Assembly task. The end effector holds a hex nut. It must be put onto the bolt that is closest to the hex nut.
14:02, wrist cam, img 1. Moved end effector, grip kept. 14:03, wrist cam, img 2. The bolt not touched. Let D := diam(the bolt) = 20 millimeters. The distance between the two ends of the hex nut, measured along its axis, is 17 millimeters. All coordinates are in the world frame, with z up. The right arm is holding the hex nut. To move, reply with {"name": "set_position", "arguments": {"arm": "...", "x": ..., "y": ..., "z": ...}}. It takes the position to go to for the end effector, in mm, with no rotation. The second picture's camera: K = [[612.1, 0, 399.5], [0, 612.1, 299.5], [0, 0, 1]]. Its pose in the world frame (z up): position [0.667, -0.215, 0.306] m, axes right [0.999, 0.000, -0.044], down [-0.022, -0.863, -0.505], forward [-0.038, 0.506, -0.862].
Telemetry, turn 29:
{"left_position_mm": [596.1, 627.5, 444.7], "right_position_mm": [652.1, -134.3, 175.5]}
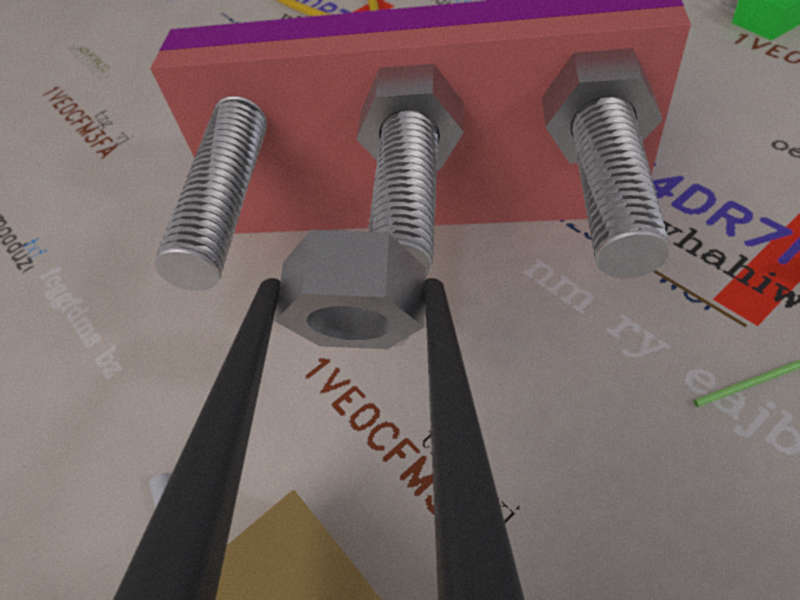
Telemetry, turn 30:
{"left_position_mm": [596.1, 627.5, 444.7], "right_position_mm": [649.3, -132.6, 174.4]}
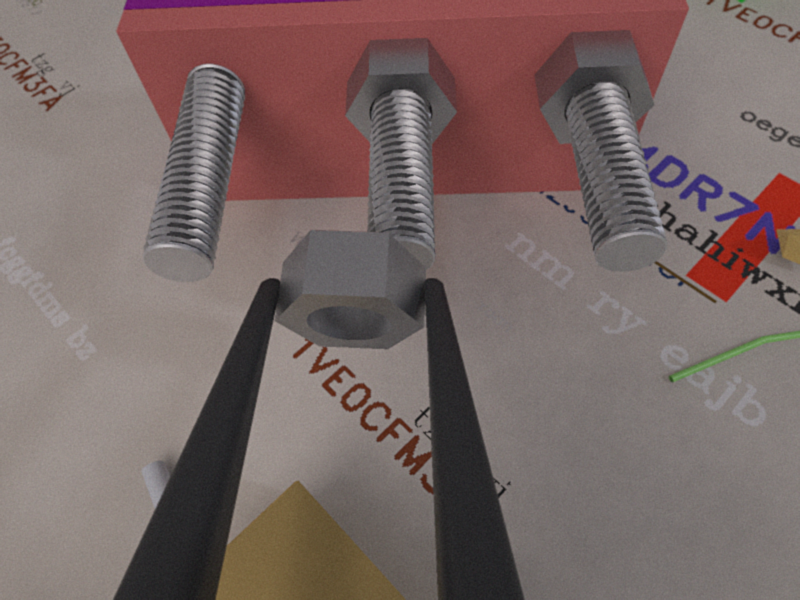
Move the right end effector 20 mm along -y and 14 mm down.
{"name": "set_position", "arguments": {"arm": "right", "x": 649.3, "y": -152.6, "z": 160.4}}

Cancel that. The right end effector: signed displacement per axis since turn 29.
[-2.8, 1.7, -1.1]

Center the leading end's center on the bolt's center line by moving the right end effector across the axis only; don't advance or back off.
{"name": "set_position", "arguments": {"arm": "right", "x": 660.8, "y": -132.6, "z": 162.2}}
